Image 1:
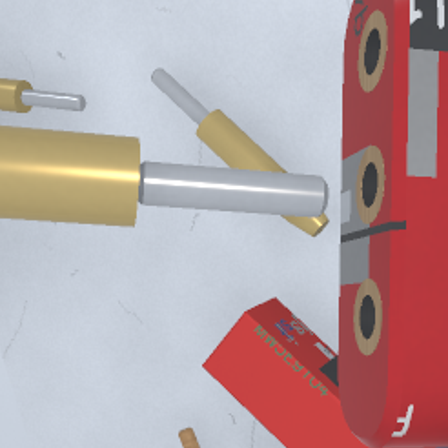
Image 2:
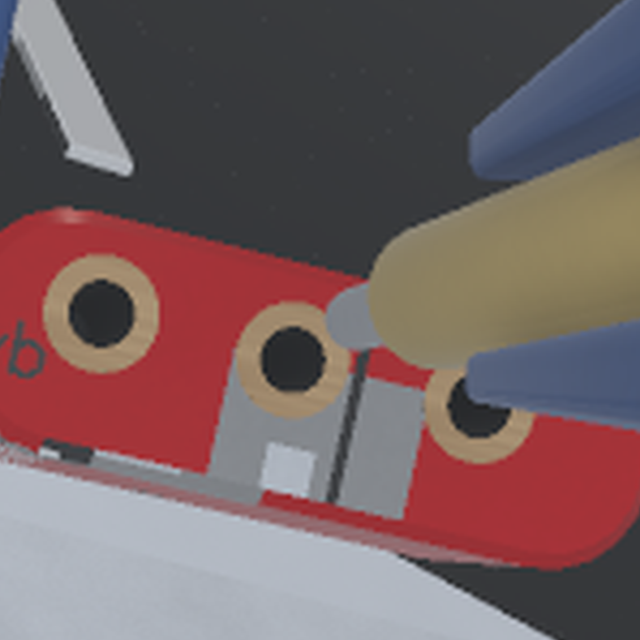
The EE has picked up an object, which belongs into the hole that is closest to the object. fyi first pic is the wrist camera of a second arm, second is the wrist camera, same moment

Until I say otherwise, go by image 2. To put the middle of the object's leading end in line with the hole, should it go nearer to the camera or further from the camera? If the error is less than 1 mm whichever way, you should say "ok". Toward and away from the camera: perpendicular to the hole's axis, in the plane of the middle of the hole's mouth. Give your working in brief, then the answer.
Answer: Image 2: tip at (353, 320), hole at (292, 360)
Image 1: tip at (324, 197), hole at (369, 185)
Let g be the gap along the axis, d the offset away from image 2's camera, and s the offset downward in image 2
s ≈ -1.4 mm
In image 2 it looks 4.4 mm out along the axis: 0.28 g + 0.96 d + 0.02 s = 4.4
In image 1 it looks 4.2 mm out along the axis: 0.93 g - 0.22 d + 0.28 s = 4.2
Solving: g = 5.6 mm, d = 3.0 mm
Final answer: nearer
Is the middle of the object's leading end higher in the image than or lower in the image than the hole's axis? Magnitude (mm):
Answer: 1.4 mm higher
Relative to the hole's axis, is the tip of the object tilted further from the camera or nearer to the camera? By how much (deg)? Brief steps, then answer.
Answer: Tip at (353, 320)
30 mm back along its center line: (516, 275)
If it were straight, that would be at (538, 263)
The difference has a component of 24.6 px nearer to the camera
At about 19.54 px/mm, that's 24.6 / 19.54 = 1.3 mm
Its rear end leans asin(1.3 / 30) = 2° that way, so its tip points further from the camera
Final answer: 2 degrees further
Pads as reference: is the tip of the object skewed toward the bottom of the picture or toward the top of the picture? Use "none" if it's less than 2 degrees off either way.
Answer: none
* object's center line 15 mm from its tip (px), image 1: (168, 185)
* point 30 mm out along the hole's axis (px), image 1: (65, 169)
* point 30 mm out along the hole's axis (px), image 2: (450, 318)
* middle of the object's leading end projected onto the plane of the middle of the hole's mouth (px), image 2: (327, 327)
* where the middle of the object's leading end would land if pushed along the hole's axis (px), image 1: (379, 199)
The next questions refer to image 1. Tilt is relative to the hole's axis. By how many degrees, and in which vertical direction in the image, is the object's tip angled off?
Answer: 2° down
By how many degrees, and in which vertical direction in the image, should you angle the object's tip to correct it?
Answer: 2° up
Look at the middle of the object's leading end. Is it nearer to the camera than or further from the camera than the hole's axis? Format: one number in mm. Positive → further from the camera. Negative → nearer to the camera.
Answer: -2.9
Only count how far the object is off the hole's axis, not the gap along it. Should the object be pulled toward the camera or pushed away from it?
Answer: pushed
